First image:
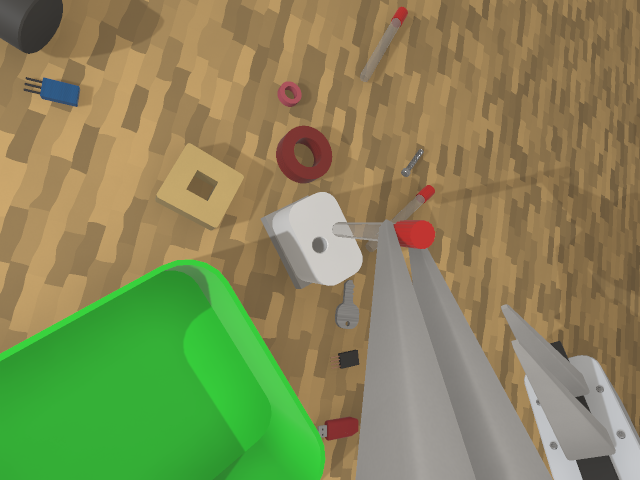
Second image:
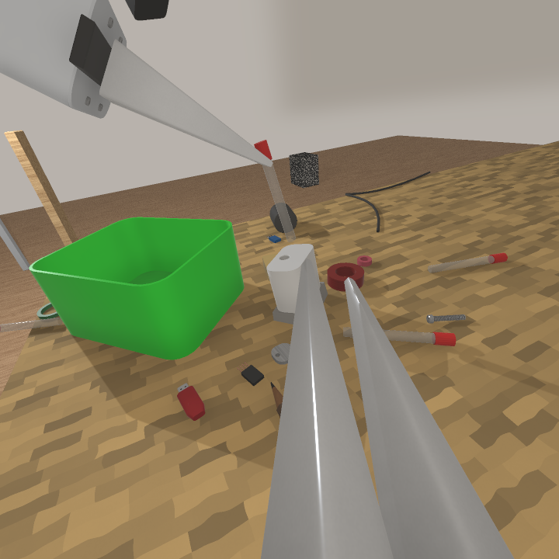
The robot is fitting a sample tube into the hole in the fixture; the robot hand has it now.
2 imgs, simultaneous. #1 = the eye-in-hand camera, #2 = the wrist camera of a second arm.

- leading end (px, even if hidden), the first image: [338, 229]
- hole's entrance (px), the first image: [320, 244]
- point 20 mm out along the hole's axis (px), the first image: [332, 243]
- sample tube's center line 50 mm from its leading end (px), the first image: [376, 231]
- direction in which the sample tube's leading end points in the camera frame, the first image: [-0.32, -0.05, 0.95]
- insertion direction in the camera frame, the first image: [-0.35, 0.04, 0.94]
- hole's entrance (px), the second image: [284, 257]
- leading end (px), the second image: [291, 240]
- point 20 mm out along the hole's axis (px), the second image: [280, 238]
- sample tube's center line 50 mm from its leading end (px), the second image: [275, 188]
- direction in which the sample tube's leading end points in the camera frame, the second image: [0.32, 0.81, 0.49]
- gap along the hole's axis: 15.5 mm
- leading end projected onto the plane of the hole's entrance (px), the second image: [295, 254]
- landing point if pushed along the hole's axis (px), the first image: [328, 231]
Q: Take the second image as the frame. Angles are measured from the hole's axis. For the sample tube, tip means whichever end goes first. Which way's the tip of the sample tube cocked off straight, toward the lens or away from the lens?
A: Away
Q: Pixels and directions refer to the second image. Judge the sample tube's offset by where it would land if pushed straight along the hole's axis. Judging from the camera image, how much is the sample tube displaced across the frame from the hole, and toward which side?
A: 10.3 mm toward the right
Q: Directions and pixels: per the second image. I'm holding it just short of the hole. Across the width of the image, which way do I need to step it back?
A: To the left.
